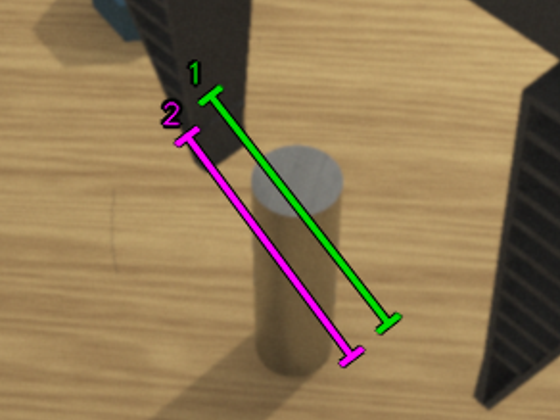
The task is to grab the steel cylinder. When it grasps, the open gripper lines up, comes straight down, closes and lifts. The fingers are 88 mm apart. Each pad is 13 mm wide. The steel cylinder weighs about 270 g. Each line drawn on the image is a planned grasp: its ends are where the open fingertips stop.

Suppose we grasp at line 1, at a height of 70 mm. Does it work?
Yes
